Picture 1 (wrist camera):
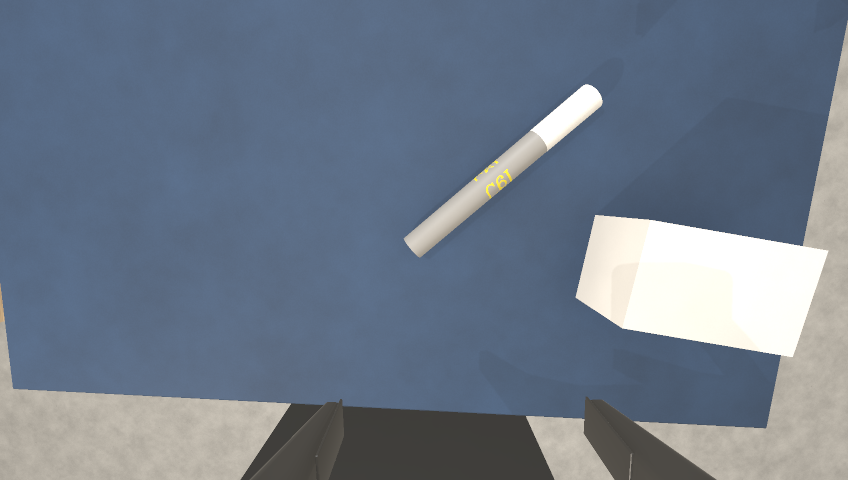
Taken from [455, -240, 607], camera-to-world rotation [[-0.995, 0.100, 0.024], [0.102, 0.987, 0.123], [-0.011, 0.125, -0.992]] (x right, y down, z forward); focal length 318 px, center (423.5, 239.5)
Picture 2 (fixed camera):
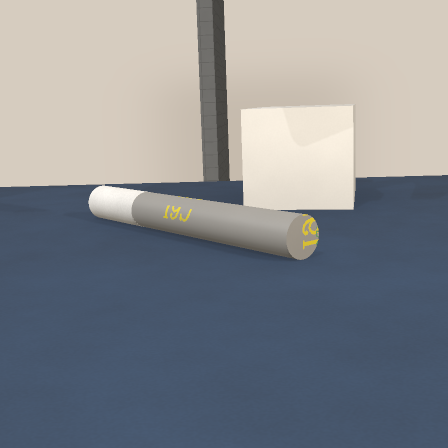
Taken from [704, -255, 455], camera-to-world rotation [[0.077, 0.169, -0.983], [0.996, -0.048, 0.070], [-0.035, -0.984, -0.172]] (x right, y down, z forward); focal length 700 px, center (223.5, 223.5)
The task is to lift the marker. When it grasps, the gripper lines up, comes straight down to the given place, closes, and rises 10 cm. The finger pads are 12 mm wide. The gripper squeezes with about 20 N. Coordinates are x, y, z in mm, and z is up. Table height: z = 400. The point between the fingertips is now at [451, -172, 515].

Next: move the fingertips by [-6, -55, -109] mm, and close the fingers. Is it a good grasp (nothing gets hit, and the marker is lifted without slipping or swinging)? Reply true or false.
true

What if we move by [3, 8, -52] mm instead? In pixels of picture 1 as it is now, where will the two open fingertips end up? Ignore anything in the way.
[367, 360] and [524, 358]

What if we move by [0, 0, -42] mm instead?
[368, 354] and [537, 352]
